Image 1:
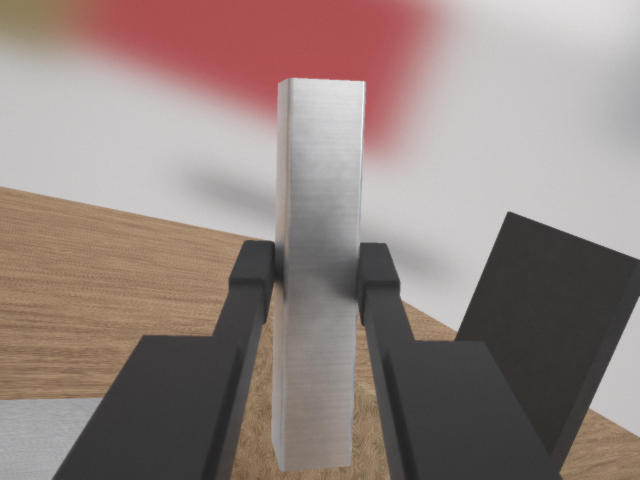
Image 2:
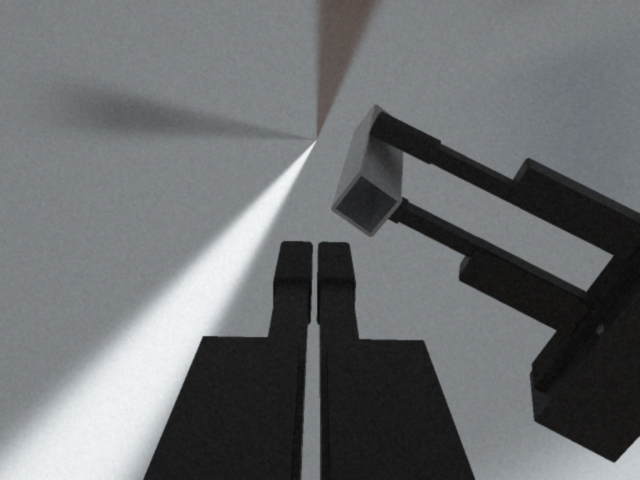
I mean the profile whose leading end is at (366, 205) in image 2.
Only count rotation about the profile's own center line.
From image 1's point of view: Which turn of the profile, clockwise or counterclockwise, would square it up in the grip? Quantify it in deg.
12° clockwise

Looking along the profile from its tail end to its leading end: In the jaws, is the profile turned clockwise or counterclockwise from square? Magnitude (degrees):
12° counterclockwise
